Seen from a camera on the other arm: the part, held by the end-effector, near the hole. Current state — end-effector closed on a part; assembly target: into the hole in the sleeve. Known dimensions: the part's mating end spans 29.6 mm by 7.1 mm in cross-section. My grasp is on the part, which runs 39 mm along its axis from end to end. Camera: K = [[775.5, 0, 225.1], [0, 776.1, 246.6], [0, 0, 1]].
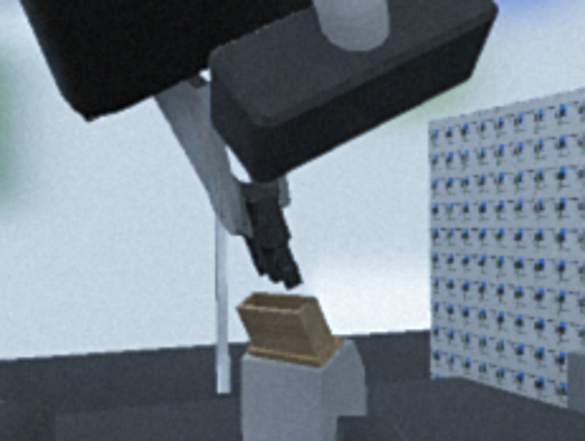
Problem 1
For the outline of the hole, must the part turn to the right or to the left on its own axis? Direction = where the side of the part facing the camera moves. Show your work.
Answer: Across its leading end, its midline runs from (272, 283) to (287, 274)
Matched to the hole, that would run from (274, 283) to (285, 274)
So it's rolled about 21° to the left
Answer: right
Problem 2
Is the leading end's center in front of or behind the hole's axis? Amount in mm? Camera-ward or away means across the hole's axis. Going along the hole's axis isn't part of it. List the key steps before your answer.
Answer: Leading end at (280, 279), hole at (274, 301)
Gap along the axis ≈ 5.6 mm
Pushed straight in, it lands at (285, 291)
Its miss has a component of 5.6 px away from the viewer
Scale that way ≈ 1.12 px/mm
Offset = 5.6 / 1.12 = 5.0 mm
Answer: 5.0 mm behind
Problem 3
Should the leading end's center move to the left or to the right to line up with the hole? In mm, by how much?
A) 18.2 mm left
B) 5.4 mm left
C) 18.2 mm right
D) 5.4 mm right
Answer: B
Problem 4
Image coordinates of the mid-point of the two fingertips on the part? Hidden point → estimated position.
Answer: (254, 216)
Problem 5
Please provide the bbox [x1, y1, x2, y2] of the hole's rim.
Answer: [241, 293, 309, 310]
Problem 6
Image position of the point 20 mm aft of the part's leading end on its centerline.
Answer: (262, 234)
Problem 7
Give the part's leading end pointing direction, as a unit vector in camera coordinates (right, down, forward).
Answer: [0.36, 0.87, 0.34]
